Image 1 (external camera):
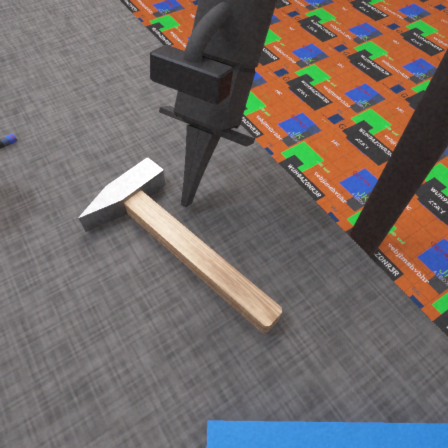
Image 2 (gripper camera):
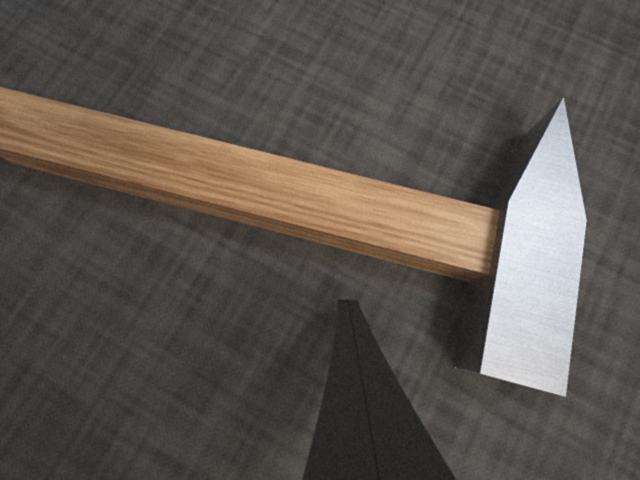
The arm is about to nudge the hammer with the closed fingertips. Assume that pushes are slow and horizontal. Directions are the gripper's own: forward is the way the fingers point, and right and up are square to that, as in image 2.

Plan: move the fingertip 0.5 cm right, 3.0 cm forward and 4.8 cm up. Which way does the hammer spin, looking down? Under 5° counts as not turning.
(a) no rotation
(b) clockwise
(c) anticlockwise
b
